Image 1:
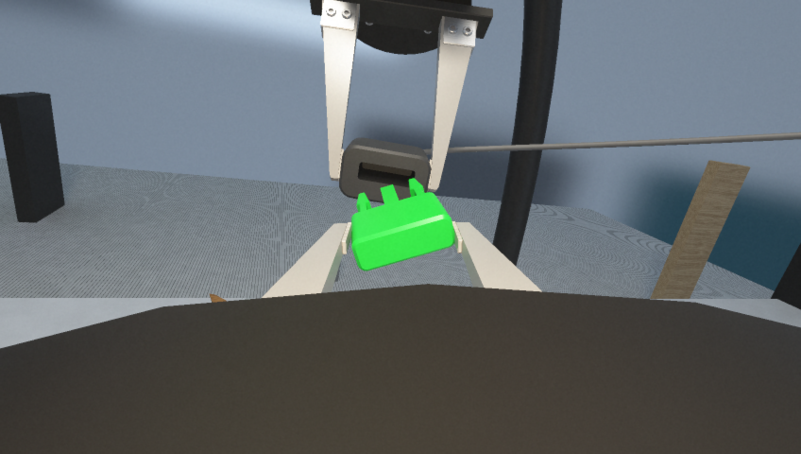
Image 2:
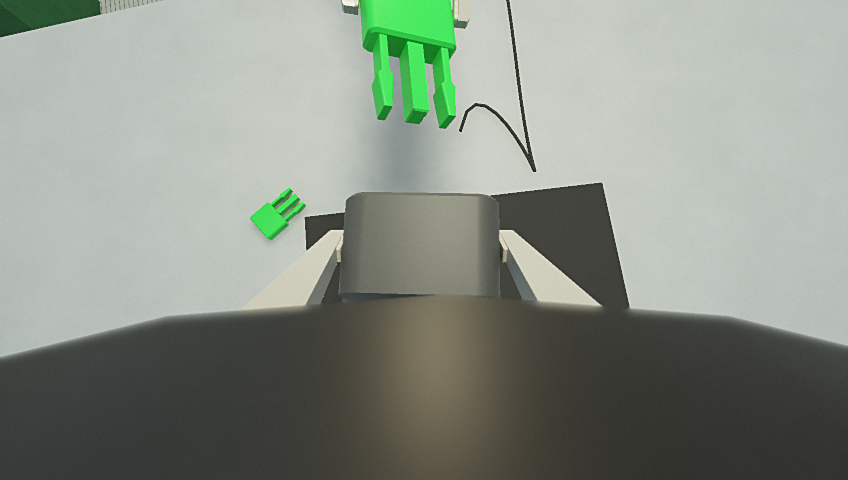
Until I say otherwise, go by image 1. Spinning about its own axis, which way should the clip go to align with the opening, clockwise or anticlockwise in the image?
It should go clockwise.

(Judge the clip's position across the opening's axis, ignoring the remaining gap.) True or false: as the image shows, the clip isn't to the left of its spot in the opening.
True

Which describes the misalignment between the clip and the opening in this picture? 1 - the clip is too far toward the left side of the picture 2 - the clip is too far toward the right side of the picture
2

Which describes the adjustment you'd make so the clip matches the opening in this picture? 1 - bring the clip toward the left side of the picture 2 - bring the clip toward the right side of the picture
1

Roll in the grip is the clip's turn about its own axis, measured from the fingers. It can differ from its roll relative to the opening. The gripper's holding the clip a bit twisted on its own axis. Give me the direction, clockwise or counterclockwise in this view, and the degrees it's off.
Counterclockwise, 14°

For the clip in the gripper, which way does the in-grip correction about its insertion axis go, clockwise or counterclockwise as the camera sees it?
clockwise

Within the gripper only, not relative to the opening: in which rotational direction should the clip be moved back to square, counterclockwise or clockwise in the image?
Clockwise

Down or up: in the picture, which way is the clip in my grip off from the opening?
down

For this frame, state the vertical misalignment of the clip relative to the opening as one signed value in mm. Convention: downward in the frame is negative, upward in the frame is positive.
-1.4 mm

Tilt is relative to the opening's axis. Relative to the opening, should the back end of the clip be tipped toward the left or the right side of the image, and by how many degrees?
Toward the left side, 7 degrees

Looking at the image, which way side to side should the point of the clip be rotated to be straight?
Right

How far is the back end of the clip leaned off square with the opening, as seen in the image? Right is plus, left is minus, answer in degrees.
7°
